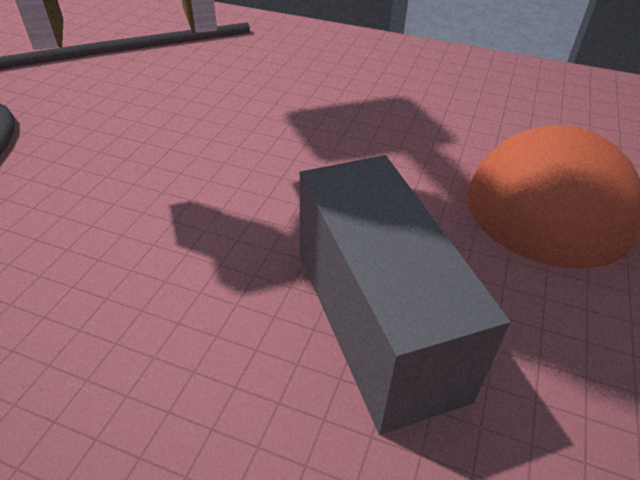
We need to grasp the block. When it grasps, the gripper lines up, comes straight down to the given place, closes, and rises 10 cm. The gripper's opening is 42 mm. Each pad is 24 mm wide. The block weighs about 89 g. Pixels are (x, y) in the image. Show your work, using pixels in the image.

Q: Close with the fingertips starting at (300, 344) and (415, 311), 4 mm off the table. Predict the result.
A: Way in: a finger hits the block at (417, 207).
Answer: A finger hits the block on the way in.
